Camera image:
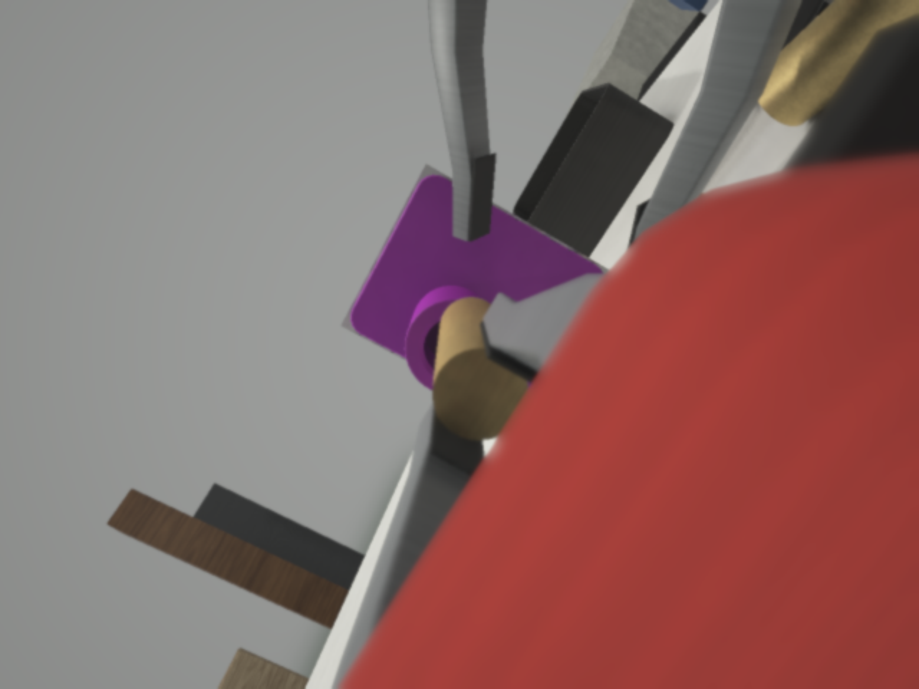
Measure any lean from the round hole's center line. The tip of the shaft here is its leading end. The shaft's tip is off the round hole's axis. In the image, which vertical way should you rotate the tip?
Down

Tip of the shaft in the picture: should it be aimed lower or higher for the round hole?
lower

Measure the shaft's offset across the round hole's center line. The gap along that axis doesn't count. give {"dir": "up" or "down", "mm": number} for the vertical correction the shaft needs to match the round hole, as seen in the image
{"dir": "down", "mm": 11.1}

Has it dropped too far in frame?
No

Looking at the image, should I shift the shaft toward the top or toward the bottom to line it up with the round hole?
Shift it toward the bottom of the image.

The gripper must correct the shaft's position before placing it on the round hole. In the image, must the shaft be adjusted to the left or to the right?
To the left
